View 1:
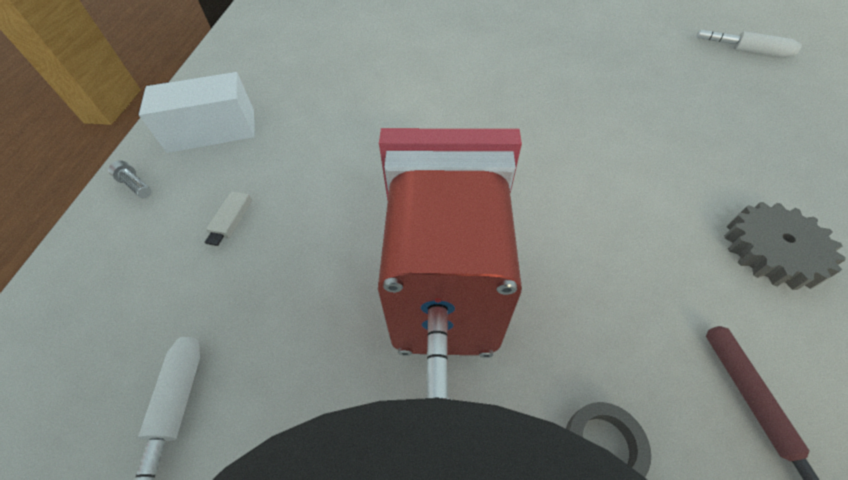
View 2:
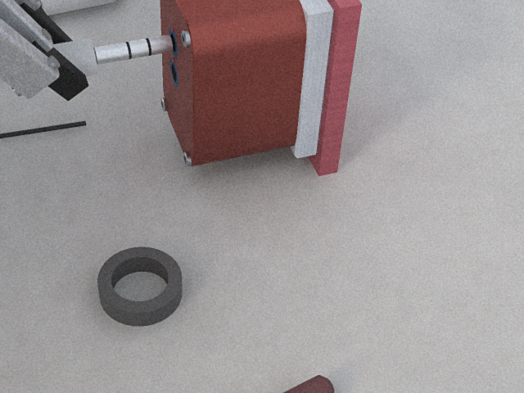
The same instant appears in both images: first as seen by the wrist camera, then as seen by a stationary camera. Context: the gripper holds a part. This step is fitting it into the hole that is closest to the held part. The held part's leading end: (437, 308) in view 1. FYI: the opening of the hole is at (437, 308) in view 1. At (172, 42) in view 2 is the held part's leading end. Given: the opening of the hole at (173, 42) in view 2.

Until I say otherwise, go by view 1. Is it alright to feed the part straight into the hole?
Yes. It's lined up and straight, so push it straight in.
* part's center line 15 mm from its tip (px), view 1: (437, 352)
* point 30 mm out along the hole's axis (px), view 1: (436, 402)
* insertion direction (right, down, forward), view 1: [0.03, -0.82, 0.58]
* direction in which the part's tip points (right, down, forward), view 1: [0.03, -0.82, 0.58]
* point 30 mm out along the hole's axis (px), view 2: (93, 56)
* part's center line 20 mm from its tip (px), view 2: (120, 51)
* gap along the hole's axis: 0 mm
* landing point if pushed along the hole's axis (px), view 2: (173, 42)
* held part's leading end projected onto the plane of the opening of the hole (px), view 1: (437, 308)
